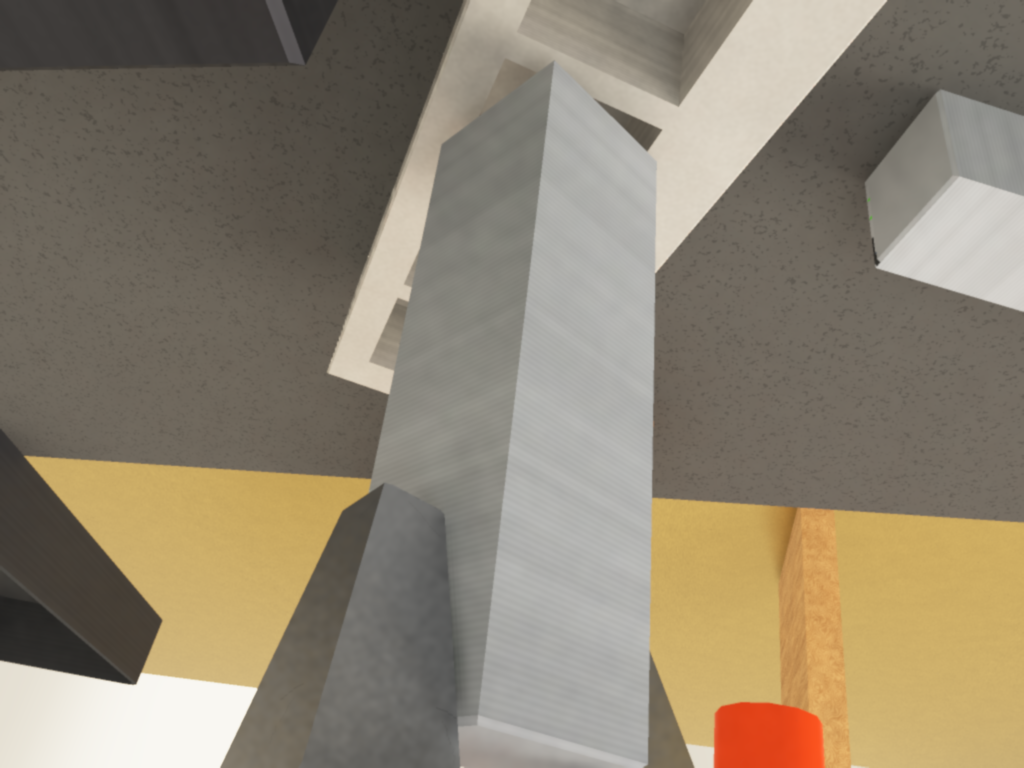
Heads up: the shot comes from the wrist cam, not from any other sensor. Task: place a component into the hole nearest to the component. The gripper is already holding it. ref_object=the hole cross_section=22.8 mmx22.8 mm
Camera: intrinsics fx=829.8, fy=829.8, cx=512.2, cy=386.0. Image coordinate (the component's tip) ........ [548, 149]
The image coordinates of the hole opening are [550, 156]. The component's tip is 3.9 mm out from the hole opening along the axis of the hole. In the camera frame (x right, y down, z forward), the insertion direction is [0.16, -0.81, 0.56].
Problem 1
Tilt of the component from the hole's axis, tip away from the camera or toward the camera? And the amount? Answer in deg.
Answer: toward, 3°
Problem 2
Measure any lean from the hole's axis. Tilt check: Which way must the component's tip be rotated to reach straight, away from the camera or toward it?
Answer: The tip must be rotated 3° away from the camera.
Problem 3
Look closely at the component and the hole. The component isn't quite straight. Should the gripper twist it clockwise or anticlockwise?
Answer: anticlockwise
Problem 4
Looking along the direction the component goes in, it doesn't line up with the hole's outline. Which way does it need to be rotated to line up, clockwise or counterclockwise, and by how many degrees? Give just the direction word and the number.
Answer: counterclockwise 24
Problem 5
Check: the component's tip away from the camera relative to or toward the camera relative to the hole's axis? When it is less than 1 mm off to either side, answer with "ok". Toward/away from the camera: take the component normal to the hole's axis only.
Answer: toward
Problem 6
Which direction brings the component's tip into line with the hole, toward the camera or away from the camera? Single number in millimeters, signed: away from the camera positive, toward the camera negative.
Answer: 4.3
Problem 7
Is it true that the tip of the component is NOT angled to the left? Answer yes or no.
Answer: no
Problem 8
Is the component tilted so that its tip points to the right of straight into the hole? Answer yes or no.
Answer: no
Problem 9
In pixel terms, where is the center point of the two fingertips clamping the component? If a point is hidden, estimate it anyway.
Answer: [503, 561]
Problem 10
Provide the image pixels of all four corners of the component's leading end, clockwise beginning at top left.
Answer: [448, 141], [554, 62], [650, 157], [544, 220]
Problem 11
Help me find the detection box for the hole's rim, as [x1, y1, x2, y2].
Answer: [450, 58, 662, 236]
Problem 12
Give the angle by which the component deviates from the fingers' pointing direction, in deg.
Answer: 13°
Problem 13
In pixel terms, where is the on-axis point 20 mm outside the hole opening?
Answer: [529, 259]
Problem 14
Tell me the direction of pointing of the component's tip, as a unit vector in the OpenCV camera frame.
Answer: [0.10, -0.85, 0.52]
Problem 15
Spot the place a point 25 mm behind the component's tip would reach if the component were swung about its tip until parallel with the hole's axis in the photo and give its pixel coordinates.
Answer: [520, 288]
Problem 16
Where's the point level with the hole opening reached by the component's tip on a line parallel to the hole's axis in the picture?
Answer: [552, 131]
